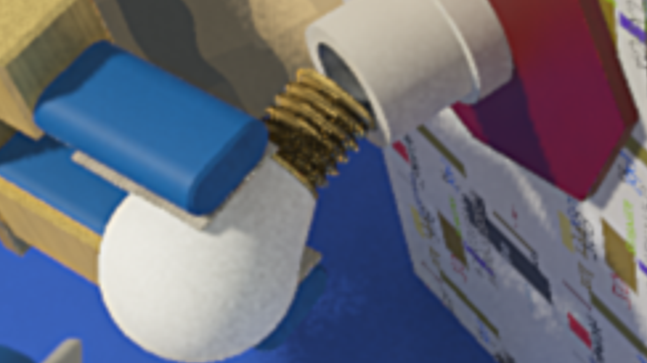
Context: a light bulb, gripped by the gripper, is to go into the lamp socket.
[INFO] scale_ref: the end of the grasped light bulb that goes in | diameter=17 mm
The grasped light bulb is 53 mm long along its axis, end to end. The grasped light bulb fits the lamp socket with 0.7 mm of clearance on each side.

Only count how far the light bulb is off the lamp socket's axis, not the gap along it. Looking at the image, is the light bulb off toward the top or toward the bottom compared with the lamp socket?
It's off toward the bottom of the image.
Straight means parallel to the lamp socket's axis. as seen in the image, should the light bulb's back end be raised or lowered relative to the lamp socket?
it should be raised.
